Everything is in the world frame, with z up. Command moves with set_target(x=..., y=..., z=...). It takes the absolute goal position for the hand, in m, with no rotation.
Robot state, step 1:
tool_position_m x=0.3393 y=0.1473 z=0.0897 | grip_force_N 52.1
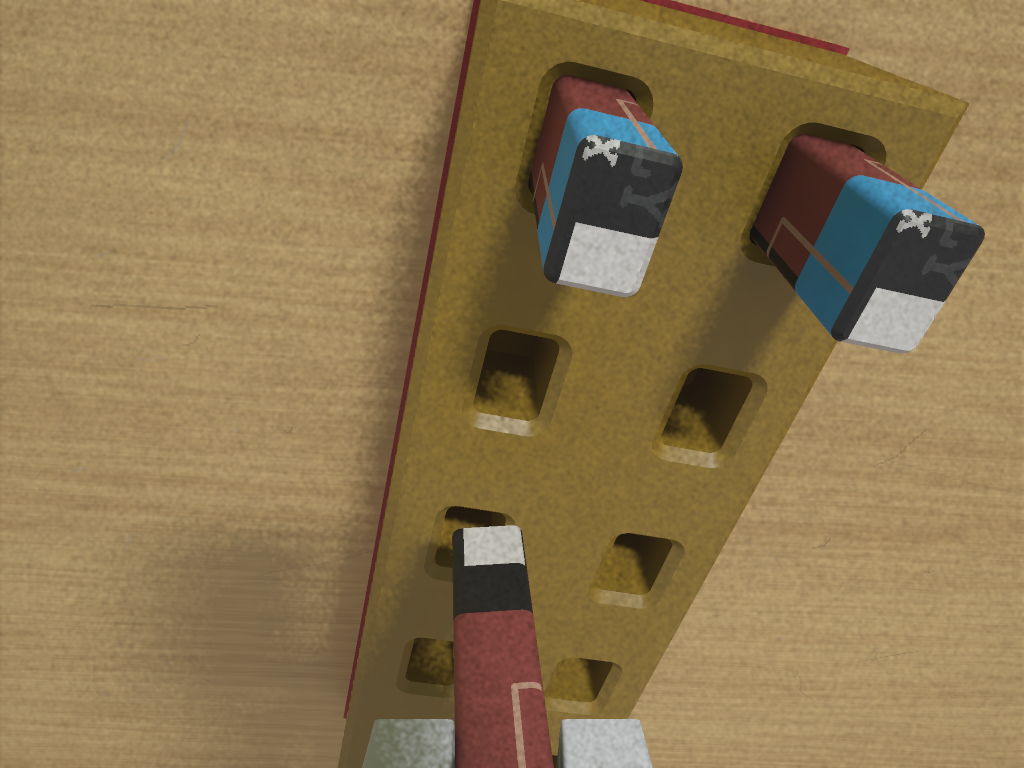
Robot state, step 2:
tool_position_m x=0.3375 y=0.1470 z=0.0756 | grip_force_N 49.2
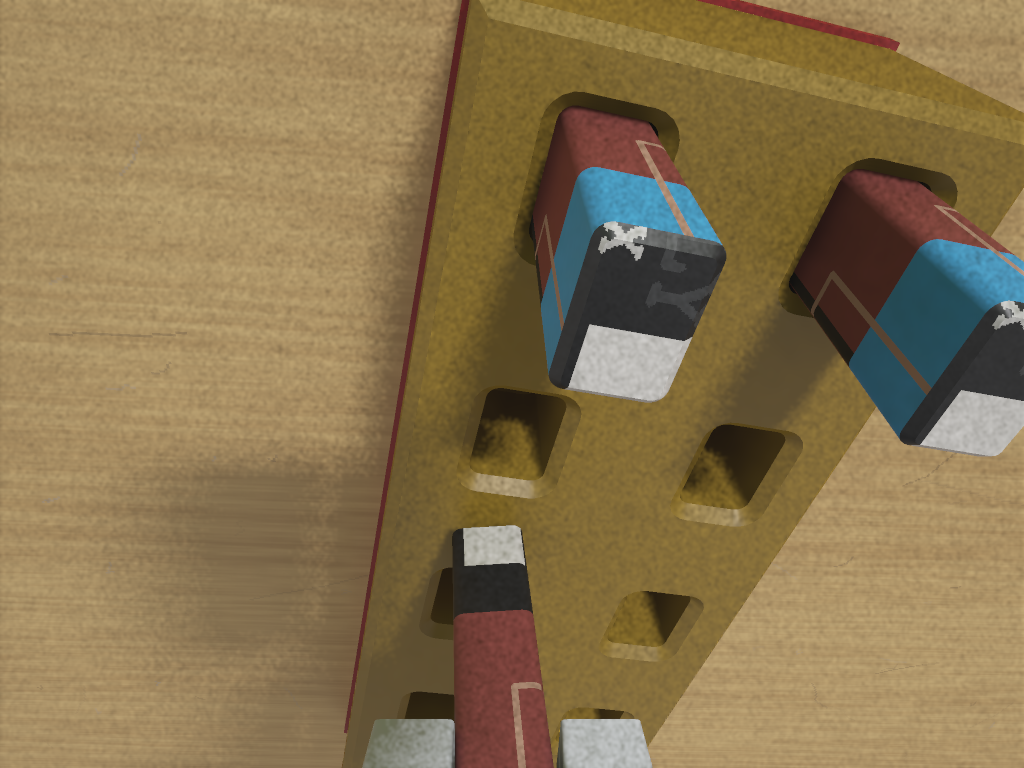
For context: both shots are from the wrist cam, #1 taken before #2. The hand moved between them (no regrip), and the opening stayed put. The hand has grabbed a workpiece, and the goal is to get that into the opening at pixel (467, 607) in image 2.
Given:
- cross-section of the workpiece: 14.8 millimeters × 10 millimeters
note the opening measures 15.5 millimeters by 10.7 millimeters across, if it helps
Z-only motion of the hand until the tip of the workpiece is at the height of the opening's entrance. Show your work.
Now at x=0.3375 y=0.1470 z=0.0756
Move by x=0.0000 y=0.0000 z=-0.0022
x: 0.3375 + 0.0000 = 0.3375
y: 0.1470 + 0.0000 = 0.1470
z: 0.0756 - 0.0022 = 0.0734
=> set_target(x=0.3375, y=0.1470, z=0.0734)
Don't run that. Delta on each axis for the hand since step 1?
x=-0.0018 y=-0.0003 z=-0.0141
